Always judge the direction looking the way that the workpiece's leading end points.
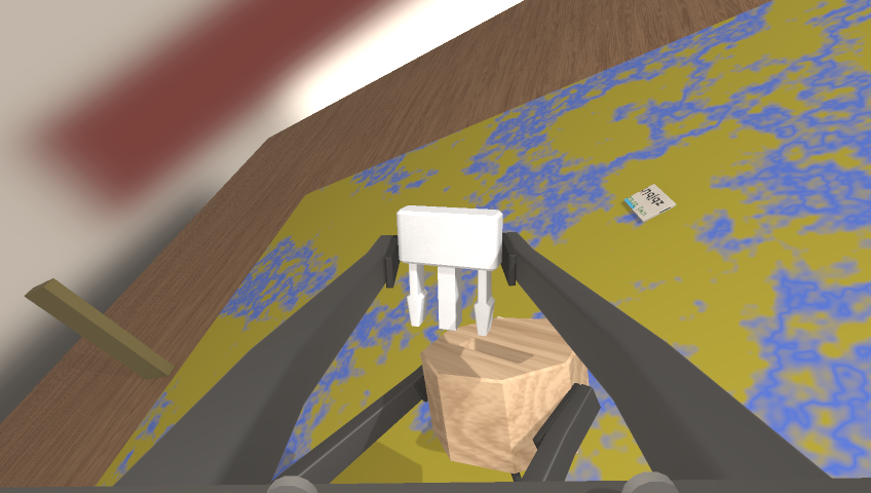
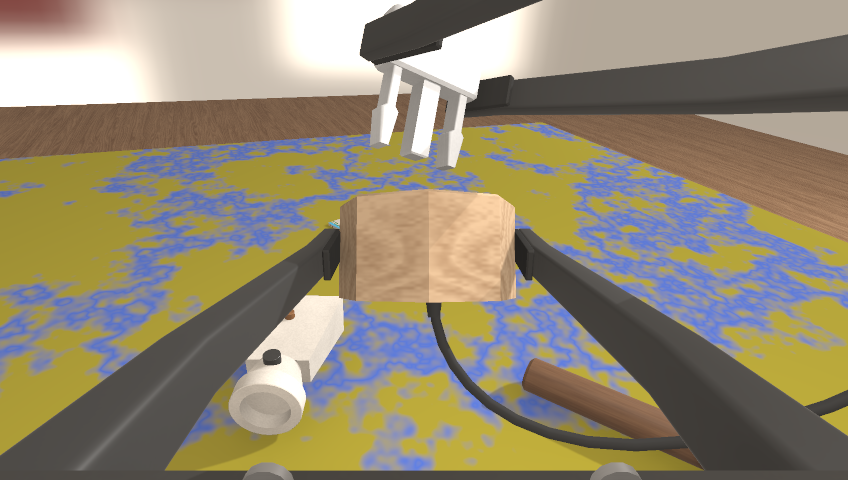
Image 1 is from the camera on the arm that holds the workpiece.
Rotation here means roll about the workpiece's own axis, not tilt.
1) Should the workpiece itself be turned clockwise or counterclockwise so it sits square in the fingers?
Counterclockwise
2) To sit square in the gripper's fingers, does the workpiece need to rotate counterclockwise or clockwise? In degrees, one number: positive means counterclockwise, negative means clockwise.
+19
